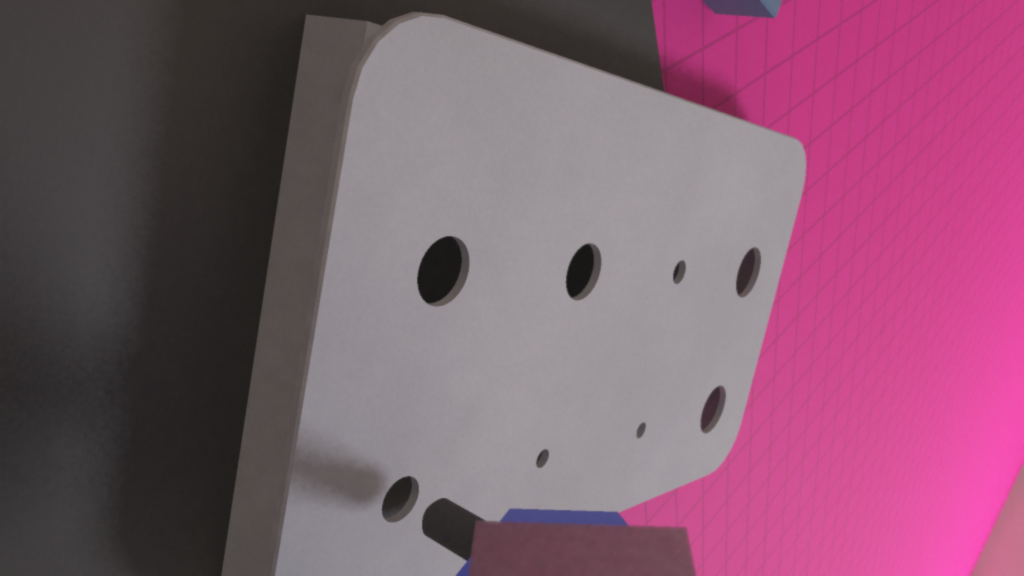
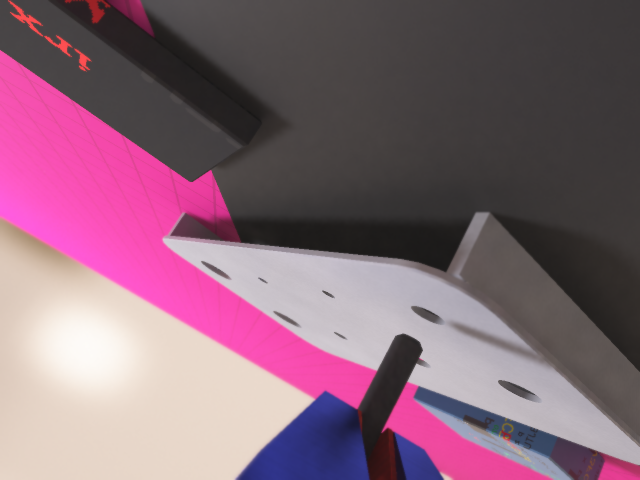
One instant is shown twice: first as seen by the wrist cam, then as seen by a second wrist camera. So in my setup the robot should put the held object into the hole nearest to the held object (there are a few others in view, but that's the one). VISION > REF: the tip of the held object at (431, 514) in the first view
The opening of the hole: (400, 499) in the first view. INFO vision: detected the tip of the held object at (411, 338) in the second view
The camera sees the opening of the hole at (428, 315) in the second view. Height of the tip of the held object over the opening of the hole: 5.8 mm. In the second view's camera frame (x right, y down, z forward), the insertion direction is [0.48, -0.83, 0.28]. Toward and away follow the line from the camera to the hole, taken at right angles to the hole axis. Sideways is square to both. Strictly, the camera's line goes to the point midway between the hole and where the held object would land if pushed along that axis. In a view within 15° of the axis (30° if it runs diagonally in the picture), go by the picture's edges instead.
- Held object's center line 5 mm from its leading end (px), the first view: (455, 528)
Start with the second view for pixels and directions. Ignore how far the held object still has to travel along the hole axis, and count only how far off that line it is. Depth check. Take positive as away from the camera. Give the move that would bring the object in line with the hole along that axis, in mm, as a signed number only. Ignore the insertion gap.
-0.8
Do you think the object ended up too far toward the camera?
No
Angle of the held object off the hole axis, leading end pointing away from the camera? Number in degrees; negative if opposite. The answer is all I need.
-1
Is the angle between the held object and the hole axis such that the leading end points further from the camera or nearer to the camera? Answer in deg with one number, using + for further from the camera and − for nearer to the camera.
-1
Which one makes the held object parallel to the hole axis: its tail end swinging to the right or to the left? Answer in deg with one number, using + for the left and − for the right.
-1
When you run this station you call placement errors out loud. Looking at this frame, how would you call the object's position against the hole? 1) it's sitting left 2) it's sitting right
1
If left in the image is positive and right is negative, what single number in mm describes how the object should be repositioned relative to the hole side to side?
-0.9 mm
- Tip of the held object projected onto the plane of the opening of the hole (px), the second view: (423, 314)
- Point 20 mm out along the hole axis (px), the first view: (495, 558)
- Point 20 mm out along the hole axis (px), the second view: (384, 403)
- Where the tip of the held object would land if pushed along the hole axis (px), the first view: (406, 498)
